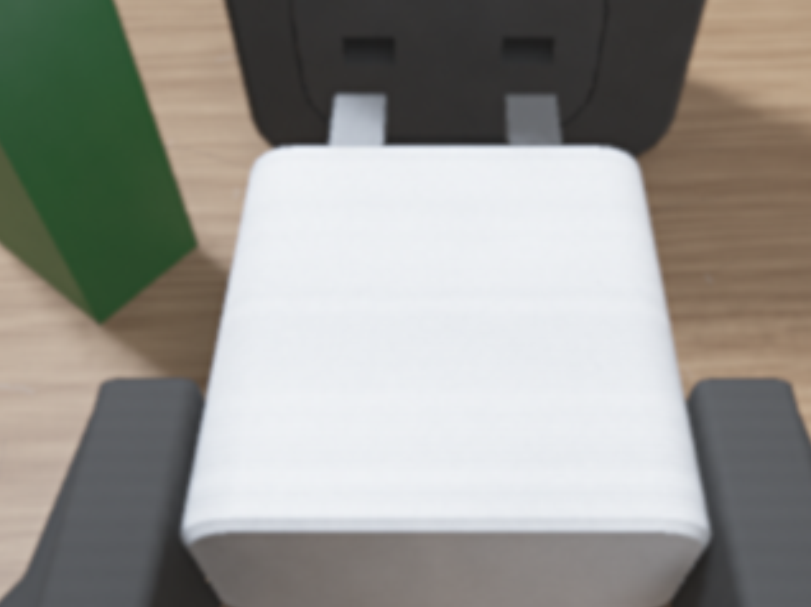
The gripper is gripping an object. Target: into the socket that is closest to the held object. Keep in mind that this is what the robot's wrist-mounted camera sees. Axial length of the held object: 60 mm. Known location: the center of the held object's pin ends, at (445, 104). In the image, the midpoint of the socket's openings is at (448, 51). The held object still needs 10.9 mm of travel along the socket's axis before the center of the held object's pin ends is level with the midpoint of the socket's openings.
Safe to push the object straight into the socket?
Yes. It's lined up and straight, so guide it straight in.

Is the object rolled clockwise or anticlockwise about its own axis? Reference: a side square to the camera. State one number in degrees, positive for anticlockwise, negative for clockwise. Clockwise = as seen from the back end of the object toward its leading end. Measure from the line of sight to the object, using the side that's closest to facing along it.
0

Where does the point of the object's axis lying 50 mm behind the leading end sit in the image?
(445, 463)

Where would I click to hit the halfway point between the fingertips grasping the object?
(445, 434)

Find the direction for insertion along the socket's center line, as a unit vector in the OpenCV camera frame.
[0.00, -0.77, 0.64]

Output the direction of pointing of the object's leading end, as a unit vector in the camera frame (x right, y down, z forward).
[0.00, -0.77, 0.64]

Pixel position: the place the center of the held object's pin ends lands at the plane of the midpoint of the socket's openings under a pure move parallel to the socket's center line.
(445, 51)
